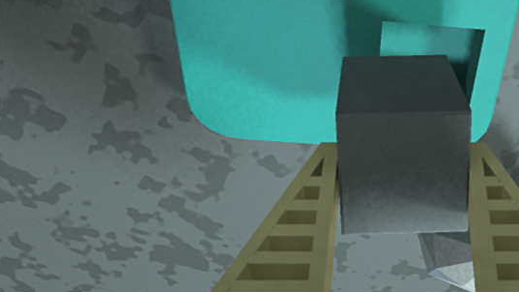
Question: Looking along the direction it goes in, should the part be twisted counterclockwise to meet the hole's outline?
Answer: No.

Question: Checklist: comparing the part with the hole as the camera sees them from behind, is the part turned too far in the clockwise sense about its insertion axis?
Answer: No

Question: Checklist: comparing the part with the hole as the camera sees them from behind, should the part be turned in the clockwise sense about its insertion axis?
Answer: Yes

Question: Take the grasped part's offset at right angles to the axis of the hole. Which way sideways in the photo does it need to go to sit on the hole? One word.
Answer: right

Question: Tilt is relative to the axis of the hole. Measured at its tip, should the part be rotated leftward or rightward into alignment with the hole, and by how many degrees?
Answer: Rightward, 3°

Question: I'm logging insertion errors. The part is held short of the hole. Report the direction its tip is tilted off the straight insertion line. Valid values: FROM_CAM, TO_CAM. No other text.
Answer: FROM_CAM

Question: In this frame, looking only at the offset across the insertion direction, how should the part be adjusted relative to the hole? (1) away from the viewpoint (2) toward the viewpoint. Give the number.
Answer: 2

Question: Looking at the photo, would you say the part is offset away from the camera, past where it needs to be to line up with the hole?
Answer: Yes

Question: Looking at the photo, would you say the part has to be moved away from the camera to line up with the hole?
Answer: No
